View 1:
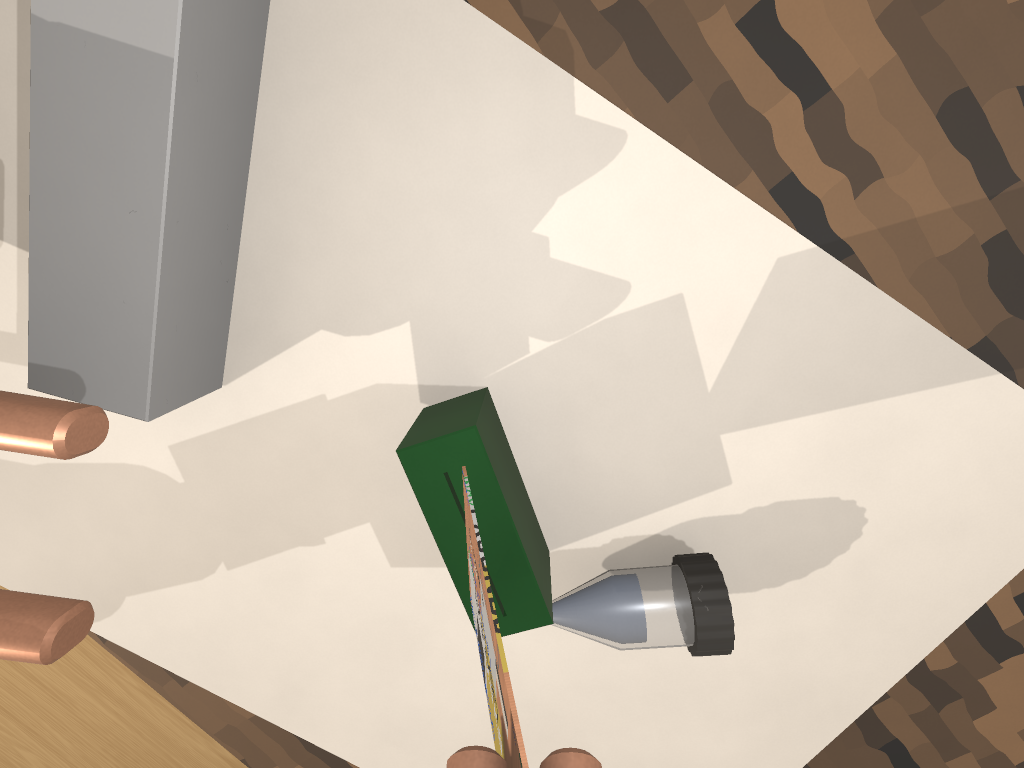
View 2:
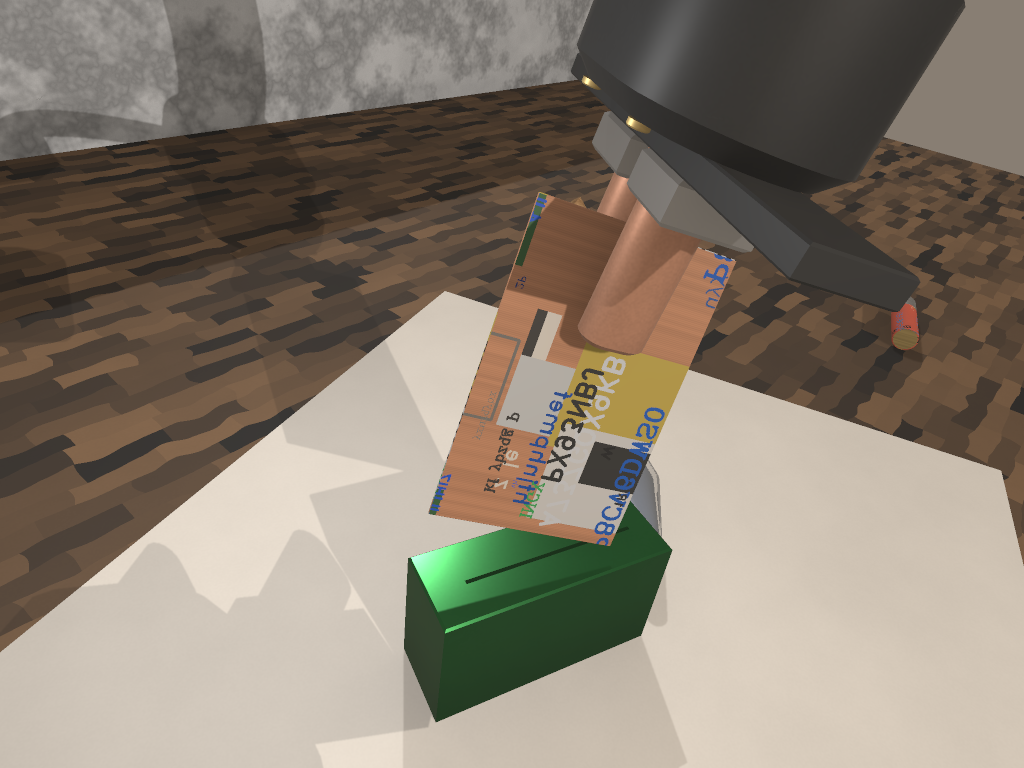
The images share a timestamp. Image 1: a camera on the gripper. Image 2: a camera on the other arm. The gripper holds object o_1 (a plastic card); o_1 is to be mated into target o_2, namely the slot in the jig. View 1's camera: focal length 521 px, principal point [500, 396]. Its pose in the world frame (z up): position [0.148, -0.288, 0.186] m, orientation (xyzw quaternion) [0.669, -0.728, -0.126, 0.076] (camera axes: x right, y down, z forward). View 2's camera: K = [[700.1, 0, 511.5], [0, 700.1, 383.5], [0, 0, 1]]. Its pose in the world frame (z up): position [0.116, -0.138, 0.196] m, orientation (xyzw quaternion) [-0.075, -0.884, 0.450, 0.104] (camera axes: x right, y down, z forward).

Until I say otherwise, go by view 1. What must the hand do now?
Swing the plastic card's back end 17 degrees to the left and 12 degrees nearer to the camera, pivoting on its tip. Turn it 18 degrees anticlockwise, as seen from its back end. Move the plastic card 3.1 mm to the right and 9.7 mm further from the camera. Then push it straight in.
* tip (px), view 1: [467, 538]
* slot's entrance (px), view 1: [476, 547]
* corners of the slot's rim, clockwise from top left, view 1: [444, 476], [448, 474], [505, 613], [502, 614]
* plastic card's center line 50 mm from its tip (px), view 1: [500, 715]
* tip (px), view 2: [522, 530]
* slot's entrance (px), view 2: [551, 553]
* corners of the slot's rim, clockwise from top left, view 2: [468, 579], [624, 527], [626, 530], [470, 582]
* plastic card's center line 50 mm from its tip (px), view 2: [588, 365]
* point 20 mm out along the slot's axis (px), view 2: [562, 503]
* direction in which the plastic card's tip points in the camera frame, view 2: [-0.33, 0.90, 0.30]
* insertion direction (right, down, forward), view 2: [-0.12, 0.81, 0.57]
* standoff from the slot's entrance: 11.2 mm
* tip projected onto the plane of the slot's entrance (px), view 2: [517, 557]
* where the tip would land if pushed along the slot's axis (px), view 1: [472, 518]

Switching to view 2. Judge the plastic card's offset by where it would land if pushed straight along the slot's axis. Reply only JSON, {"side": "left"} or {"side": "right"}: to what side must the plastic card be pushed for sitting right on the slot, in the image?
{"side": "right"}
